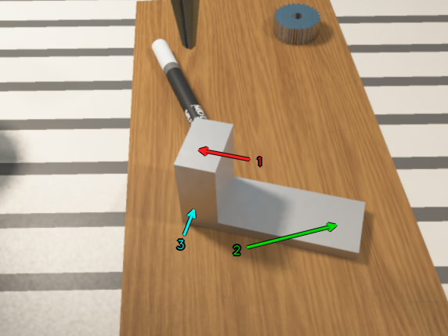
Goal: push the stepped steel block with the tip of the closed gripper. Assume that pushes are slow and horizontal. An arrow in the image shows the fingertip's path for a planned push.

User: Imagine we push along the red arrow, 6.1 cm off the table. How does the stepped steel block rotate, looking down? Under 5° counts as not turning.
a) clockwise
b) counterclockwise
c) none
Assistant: c
